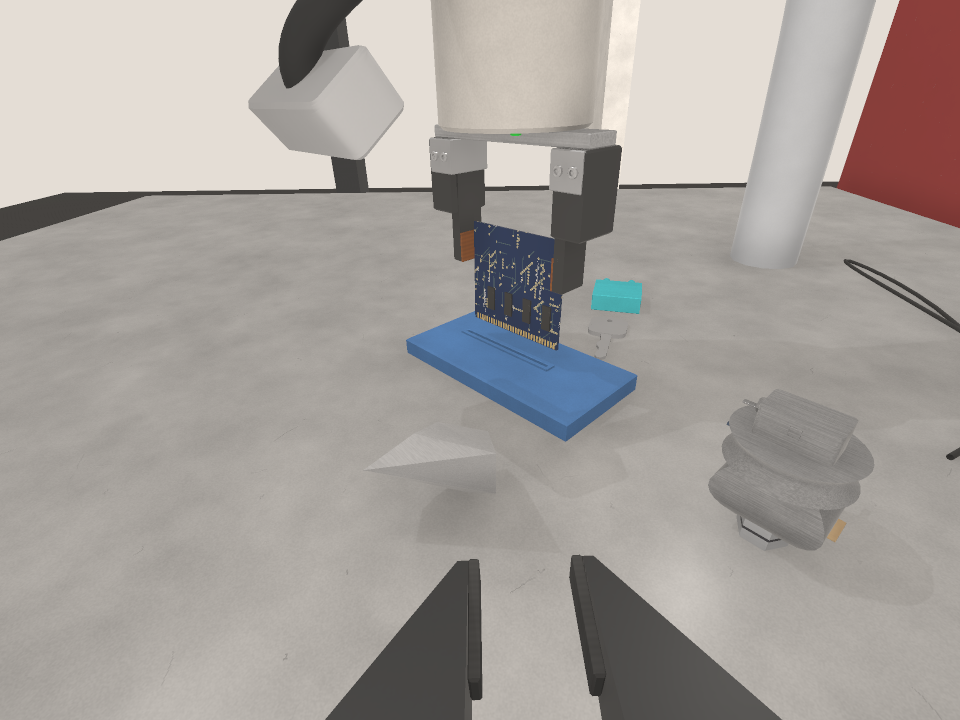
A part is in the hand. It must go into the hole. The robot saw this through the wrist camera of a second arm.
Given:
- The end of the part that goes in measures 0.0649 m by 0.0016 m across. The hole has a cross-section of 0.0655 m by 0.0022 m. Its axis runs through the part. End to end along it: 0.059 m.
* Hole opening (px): (504, 346)
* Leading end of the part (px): (513, 332)
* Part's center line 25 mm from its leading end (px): (514, 291)
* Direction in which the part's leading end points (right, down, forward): [0.01, 0.88, 0.48]
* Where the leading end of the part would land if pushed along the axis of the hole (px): (513, 348)

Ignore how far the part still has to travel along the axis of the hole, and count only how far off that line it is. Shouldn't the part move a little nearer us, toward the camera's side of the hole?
No

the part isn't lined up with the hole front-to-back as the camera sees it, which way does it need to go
back, away from the camera

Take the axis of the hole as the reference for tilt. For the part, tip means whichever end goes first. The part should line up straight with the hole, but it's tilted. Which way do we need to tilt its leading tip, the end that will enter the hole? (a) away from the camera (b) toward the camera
a

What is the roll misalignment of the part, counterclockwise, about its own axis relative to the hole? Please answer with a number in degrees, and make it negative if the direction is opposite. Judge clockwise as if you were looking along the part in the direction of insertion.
-1

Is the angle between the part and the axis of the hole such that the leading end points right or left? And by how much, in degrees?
1 degree left

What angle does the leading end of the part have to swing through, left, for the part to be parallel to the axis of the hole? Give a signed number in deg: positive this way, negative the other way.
-1
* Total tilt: 2 degrees
